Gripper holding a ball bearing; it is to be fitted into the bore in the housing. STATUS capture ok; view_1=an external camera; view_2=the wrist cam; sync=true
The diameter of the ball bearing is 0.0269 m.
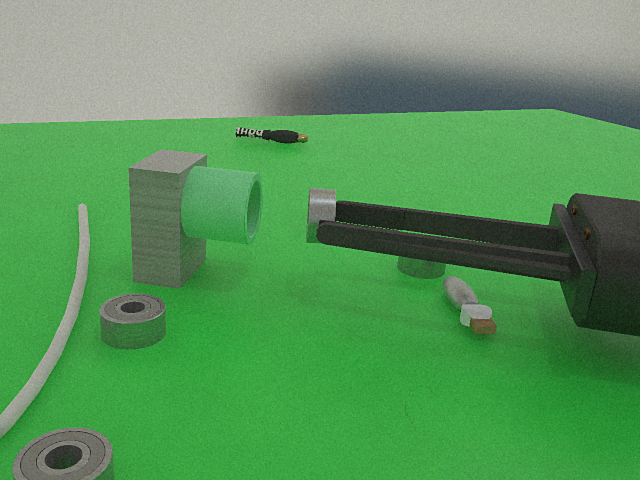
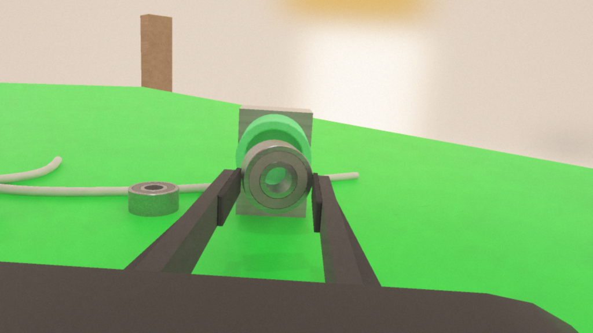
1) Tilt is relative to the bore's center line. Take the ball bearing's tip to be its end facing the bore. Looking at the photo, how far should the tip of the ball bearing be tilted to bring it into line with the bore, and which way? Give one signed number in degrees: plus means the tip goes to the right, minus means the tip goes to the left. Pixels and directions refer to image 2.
11°
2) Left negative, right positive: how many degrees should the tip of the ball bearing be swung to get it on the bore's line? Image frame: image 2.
11°
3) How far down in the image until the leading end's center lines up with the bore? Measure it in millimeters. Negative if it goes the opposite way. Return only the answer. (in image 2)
0.0
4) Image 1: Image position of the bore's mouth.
(254,208)
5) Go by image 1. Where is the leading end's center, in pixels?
(308,215)
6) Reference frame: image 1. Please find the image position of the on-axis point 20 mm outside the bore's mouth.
(294,213)
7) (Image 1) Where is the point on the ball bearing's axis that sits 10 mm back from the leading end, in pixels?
(328,216)
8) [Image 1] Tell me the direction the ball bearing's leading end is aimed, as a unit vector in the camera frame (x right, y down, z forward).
[-1.00, -0.06, -0.05]
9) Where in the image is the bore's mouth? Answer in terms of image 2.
(273,158)
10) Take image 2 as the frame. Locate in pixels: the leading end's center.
(273,172)
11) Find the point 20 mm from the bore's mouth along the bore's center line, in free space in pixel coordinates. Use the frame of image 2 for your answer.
(273,168)
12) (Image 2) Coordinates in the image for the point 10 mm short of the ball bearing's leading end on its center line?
(277,178)
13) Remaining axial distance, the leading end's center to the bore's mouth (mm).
27.0 mm
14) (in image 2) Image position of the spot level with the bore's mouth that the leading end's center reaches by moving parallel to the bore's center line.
(273,158)
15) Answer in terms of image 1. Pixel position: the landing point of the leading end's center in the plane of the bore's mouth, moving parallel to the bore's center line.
(254,208)
